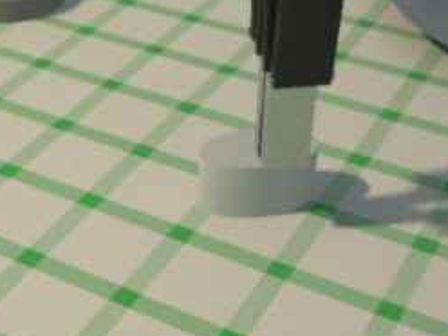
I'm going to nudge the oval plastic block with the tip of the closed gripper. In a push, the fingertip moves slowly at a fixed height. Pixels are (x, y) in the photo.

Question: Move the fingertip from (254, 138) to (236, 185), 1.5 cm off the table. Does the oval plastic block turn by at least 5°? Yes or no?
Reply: Yes
